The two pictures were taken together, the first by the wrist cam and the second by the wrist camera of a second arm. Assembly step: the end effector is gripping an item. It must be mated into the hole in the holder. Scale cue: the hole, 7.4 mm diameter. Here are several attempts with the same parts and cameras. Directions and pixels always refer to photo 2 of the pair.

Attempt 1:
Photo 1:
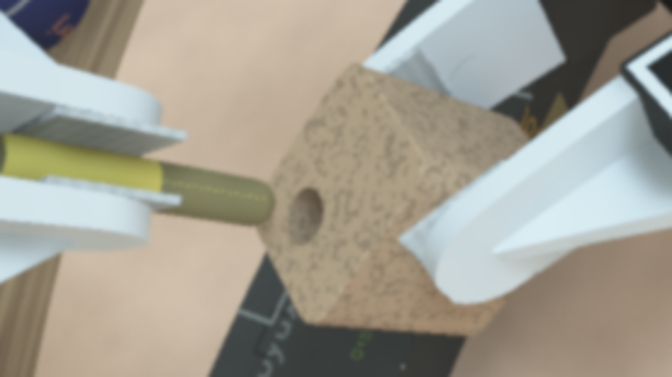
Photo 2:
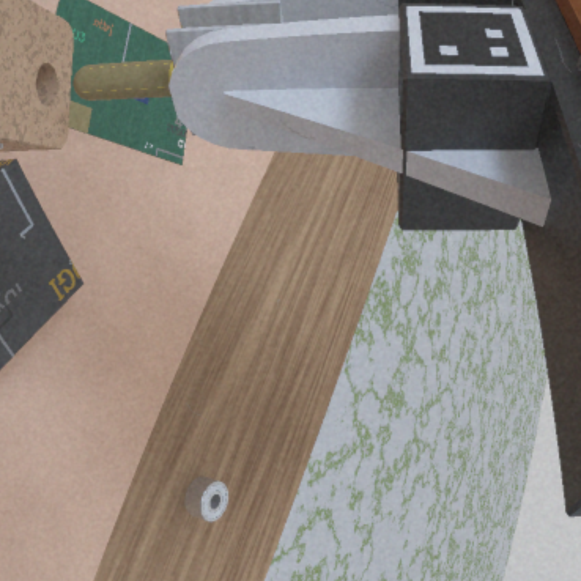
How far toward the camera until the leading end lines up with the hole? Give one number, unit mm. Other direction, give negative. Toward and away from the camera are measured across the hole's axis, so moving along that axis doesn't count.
-0.5
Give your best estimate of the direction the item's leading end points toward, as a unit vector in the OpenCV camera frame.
[-1.00, 0.00, 0.03]
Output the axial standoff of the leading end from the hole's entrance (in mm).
5.8 mm

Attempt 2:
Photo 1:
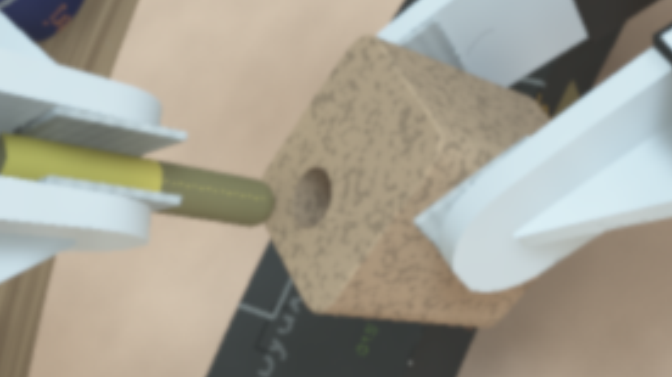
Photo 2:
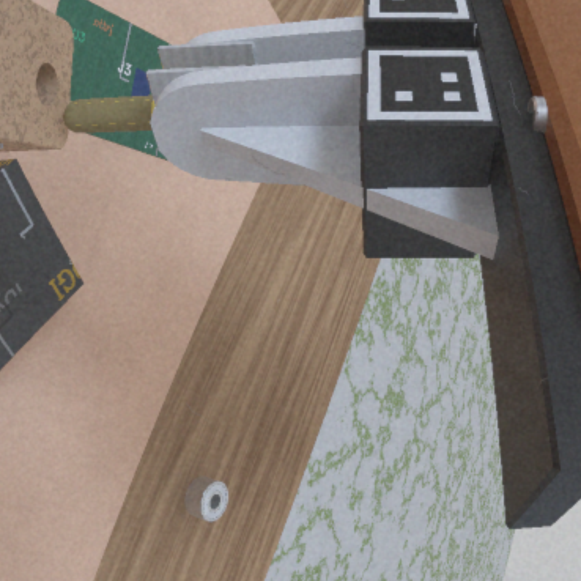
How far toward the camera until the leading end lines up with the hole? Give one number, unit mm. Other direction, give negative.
+4.7
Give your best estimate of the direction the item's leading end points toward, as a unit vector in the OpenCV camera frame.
[-1.00, 0.00, 0.04]
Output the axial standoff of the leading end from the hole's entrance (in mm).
0.8 mm

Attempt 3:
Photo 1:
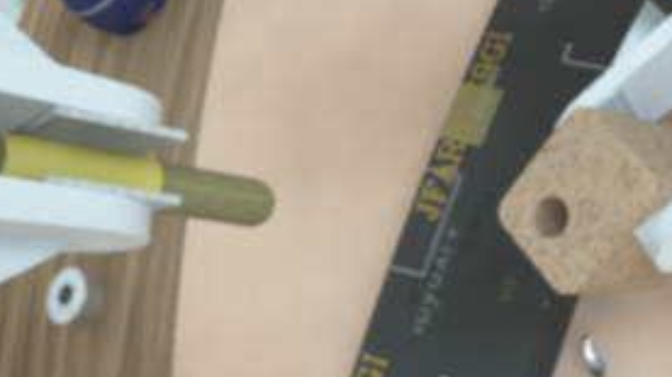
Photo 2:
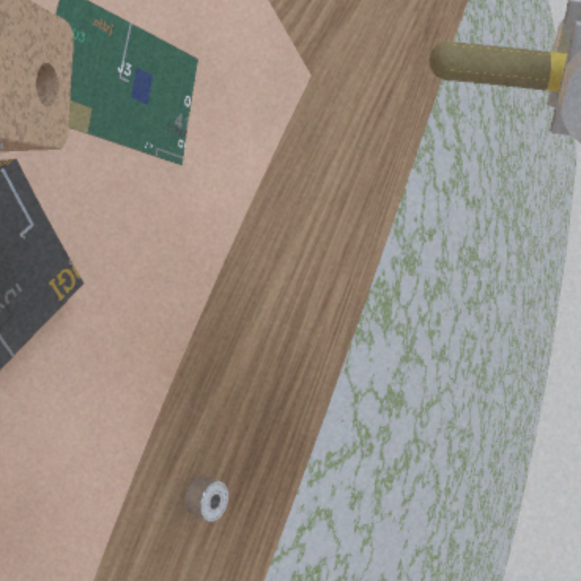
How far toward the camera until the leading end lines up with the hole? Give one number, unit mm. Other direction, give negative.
-1.3
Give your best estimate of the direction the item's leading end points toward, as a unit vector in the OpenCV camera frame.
[-0.99, -0.10, 0.12]
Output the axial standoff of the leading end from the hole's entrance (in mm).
62.3 mm

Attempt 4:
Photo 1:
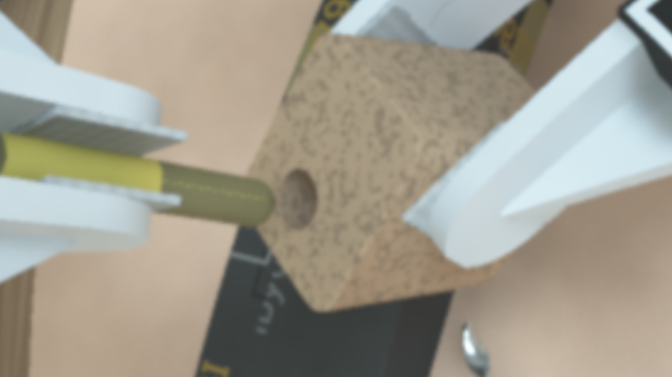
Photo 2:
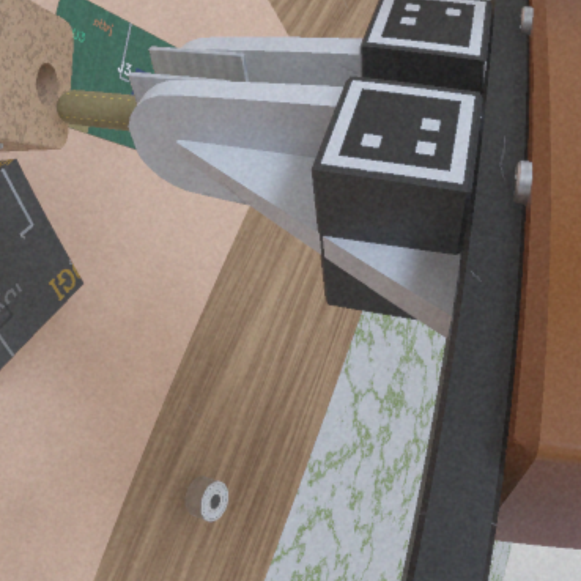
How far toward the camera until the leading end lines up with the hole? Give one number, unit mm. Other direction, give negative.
+3.0
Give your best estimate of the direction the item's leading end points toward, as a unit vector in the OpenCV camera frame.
[-0.98, -0.15, 0.16]
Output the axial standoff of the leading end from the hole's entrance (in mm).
0.7 mm
